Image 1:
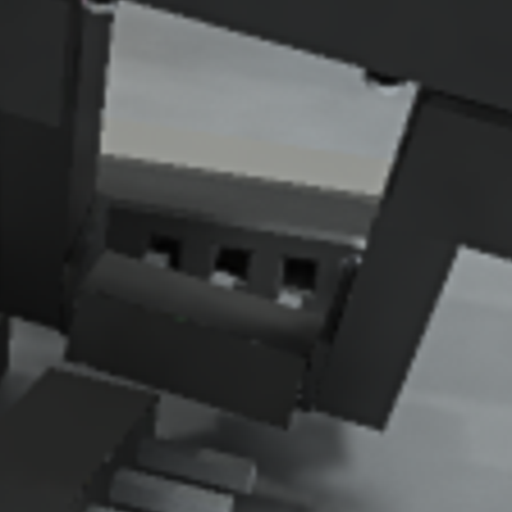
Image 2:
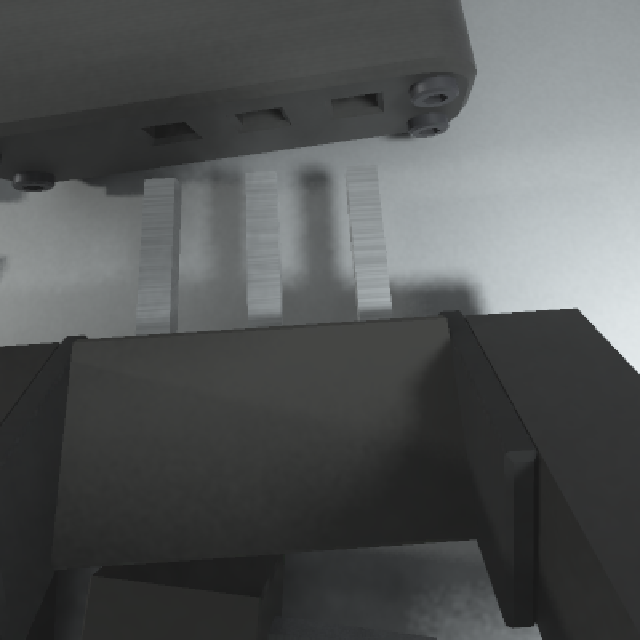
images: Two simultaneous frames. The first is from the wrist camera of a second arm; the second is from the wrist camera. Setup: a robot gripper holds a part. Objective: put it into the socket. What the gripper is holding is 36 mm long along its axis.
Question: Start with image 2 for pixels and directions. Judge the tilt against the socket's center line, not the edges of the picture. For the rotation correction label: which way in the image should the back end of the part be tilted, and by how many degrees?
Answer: Right, 2.6°
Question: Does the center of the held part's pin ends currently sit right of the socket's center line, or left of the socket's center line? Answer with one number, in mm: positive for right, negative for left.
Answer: -0.2
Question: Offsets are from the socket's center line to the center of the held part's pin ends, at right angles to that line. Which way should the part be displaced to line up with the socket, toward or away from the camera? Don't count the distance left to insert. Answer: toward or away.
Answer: toward
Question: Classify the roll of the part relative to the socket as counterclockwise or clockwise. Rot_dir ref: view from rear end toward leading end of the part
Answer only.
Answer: clockwise
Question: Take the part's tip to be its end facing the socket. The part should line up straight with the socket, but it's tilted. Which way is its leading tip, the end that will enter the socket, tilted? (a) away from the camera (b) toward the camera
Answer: a
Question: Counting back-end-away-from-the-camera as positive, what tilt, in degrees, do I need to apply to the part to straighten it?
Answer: 1.8 degrees
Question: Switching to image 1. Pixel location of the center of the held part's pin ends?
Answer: (222, 283)
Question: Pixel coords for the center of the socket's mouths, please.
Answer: (230, 264)
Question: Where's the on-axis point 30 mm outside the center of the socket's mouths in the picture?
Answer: (206, 332)
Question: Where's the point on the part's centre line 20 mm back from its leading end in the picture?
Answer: (201, 323)
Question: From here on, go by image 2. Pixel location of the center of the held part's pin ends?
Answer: (262, 176)
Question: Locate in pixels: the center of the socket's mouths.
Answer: (259, 120)
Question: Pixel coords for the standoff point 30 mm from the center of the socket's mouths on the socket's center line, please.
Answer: (280, 387)
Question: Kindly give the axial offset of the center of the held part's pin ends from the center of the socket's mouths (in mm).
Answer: 6.8
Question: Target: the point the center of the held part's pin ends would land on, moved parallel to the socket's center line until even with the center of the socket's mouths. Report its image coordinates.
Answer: (258, 123)
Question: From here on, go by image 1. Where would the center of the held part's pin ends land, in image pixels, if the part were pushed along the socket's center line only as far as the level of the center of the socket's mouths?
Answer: (227, 269)
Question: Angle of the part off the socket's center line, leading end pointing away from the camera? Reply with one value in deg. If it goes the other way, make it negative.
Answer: 1.8
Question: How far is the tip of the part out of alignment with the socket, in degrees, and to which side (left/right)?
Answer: 2.6 degrees, right
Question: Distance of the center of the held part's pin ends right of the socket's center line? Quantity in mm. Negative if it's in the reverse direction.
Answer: -0.2
